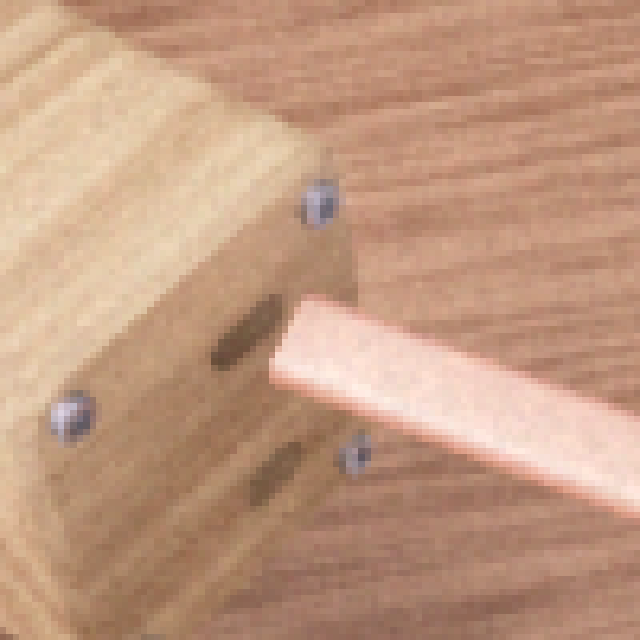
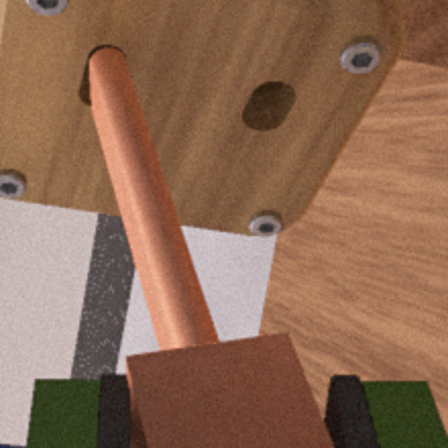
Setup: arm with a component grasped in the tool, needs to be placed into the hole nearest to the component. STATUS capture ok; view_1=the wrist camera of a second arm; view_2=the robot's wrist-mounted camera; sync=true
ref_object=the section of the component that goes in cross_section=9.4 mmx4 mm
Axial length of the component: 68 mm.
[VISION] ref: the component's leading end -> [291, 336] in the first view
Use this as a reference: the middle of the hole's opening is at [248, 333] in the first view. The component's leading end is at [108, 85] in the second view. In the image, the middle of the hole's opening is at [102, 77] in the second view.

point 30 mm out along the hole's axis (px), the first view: [511, 483]
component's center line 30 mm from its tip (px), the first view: [599, 452]
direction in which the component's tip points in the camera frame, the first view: [-0.93, -0.35, 0.12]
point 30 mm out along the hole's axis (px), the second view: [97, 295]
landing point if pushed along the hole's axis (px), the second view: [108, 64]
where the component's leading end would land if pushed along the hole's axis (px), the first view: [264, 321]

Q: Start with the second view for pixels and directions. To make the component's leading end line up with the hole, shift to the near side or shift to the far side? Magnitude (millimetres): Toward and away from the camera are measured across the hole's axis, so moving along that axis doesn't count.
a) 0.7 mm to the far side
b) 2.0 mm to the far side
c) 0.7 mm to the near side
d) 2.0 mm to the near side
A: b

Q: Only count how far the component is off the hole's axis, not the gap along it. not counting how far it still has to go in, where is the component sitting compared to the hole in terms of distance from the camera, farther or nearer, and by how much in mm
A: nearer, 2.0 mm

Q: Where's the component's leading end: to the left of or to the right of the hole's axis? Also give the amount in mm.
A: right, 0.7 mm

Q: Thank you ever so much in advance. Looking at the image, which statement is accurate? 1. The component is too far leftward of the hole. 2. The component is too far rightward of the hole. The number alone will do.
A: 2

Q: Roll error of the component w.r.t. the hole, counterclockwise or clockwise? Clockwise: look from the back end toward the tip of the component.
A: counterclockwise

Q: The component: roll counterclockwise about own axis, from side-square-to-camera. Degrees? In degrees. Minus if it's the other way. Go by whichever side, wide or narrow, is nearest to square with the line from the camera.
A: -13

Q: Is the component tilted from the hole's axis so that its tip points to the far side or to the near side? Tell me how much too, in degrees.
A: far side, 14 degrees

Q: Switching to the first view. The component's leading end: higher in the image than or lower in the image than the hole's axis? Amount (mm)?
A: higher, 1.6 mm

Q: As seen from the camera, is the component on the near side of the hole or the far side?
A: far

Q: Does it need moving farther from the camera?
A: No.

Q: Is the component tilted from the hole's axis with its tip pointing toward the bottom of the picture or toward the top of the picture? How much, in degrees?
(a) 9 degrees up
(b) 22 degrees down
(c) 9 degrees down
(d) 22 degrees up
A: c
